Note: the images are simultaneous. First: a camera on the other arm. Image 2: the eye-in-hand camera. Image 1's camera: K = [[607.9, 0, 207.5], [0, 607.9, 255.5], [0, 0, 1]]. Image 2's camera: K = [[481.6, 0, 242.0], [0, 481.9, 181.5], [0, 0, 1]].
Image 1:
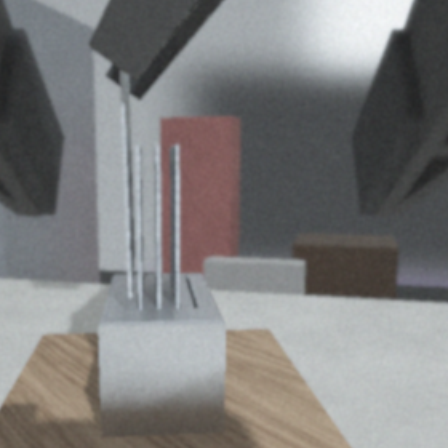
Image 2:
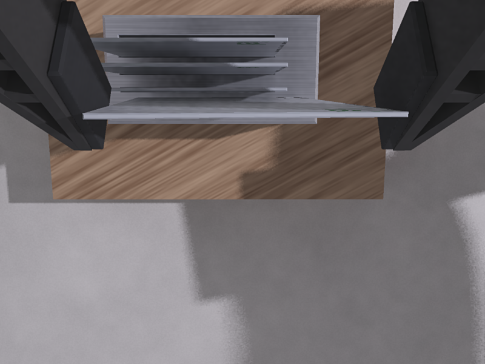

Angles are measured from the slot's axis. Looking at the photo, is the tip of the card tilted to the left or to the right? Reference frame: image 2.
To the left.

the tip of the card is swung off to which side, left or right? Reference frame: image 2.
left

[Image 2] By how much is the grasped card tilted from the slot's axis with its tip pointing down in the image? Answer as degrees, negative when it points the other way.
-1

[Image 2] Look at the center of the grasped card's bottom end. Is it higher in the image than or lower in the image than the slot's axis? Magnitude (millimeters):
20.9 mm lower
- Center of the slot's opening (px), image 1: [190, 289]
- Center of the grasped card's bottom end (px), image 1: [132, 272]
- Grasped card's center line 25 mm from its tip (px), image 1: [129, 201]
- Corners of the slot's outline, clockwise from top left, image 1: [184, 276], [188, 275], [198, 307], [194, 307]
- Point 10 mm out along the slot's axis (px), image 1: [190, 262]
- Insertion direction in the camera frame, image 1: [0.00, 0.99, 0.16]
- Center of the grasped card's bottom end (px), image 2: [219, 98]
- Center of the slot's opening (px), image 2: [196, 37]
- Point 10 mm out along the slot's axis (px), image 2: [193, 33]
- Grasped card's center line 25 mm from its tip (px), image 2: [224, 101]
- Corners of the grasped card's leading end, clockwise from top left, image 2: [142, 97], [294, 97], [293, 99], [142, 100]
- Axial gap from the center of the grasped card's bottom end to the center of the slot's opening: 8.3 mm
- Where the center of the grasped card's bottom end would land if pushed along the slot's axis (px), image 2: [220, 98]
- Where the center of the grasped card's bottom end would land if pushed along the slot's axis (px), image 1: [132, 295]

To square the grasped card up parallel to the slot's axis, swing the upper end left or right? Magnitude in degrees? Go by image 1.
1° right

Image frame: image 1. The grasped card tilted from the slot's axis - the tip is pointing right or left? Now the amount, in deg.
1° right
